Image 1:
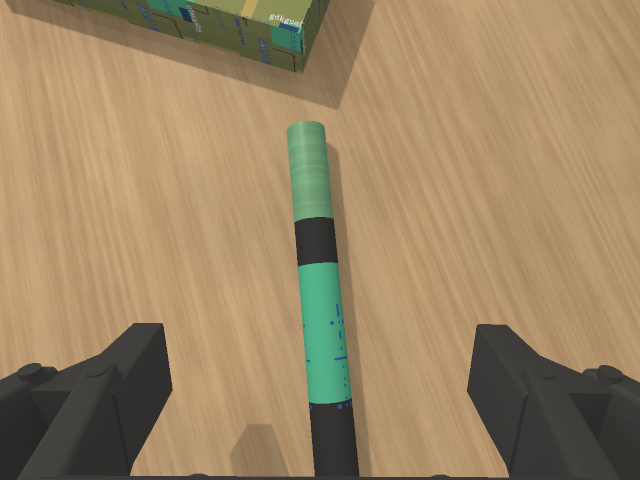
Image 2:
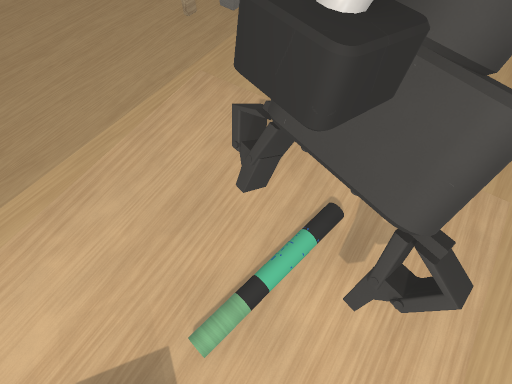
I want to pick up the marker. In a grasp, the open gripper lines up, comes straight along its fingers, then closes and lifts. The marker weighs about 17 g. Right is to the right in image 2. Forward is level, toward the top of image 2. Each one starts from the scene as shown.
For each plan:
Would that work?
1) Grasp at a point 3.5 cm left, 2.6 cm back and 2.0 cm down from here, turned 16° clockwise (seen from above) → No
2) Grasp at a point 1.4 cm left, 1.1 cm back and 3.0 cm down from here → Yes
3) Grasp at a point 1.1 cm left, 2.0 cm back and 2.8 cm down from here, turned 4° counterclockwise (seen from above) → Yes
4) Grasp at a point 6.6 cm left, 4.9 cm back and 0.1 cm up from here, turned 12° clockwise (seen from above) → No
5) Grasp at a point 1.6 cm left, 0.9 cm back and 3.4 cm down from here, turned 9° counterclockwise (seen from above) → Yes
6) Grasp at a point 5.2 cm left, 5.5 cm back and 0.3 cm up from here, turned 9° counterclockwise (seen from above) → No
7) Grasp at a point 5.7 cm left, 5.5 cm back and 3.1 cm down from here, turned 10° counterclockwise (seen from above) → Yes
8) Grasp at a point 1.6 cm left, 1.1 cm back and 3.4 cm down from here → Yes
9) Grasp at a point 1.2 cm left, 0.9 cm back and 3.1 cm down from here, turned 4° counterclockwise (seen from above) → Yes
